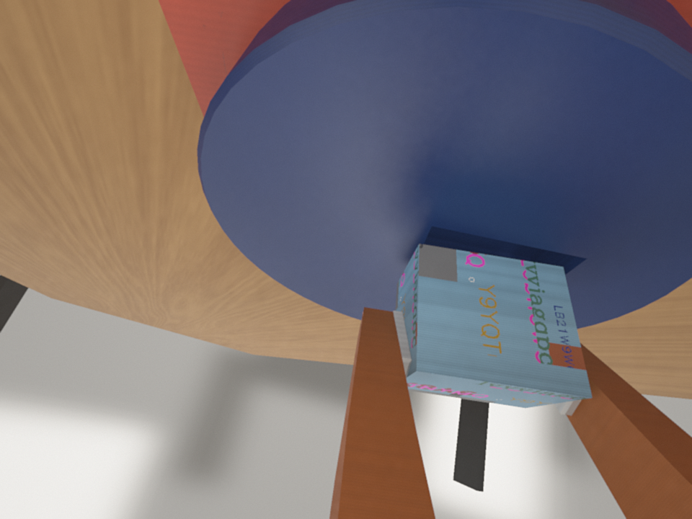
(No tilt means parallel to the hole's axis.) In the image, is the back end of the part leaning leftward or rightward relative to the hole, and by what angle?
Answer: Rightward, 6°

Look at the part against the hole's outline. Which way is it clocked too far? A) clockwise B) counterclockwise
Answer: A

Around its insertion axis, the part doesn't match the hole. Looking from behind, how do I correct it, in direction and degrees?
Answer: Counter-clockwise by 4°

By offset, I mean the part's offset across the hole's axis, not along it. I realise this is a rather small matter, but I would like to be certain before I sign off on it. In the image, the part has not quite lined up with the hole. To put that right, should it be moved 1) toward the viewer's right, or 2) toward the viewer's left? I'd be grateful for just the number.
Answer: 1

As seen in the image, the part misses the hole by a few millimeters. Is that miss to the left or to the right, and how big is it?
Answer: To the left, 3 mm

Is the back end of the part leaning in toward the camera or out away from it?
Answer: away

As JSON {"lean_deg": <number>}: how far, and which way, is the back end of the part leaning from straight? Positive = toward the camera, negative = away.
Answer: {"lean_deg": -2}

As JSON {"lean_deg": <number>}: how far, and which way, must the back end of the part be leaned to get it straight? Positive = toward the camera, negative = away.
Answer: {"lean_deg": 2}
